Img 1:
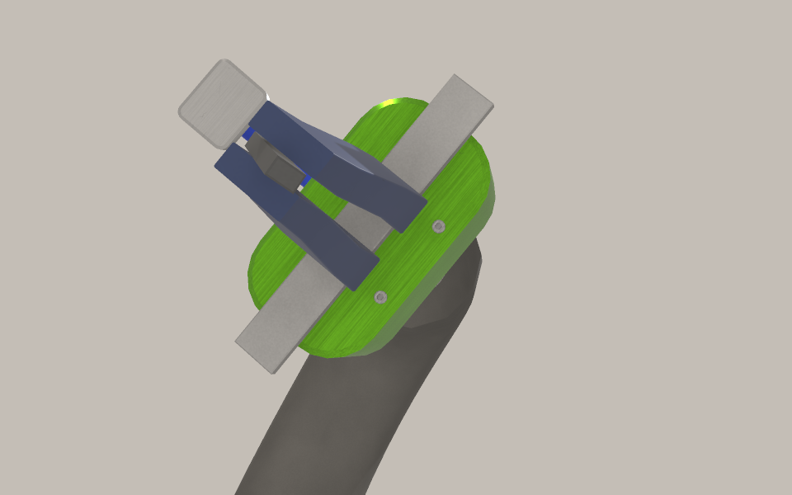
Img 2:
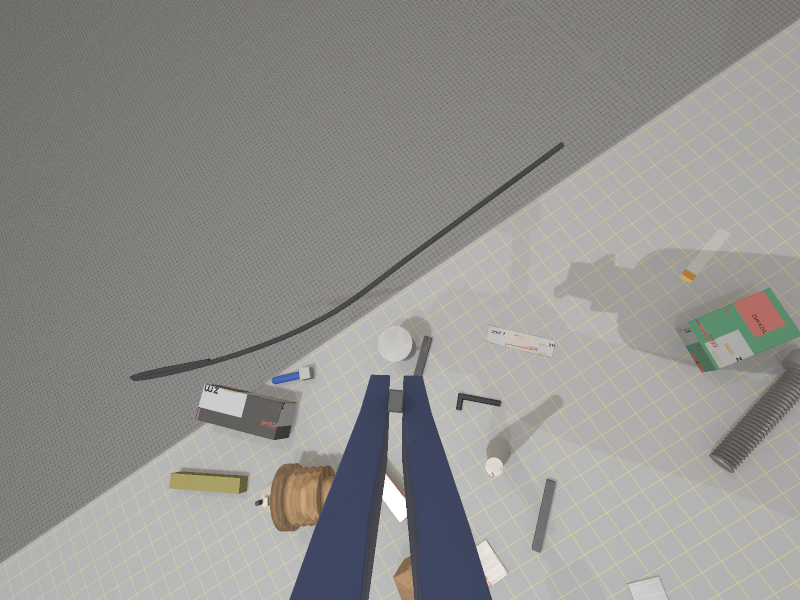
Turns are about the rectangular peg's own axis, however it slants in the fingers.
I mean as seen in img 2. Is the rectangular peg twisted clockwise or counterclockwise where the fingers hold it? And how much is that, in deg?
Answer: 4° clockwise

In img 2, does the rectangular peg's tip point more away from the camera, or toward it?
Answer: Away
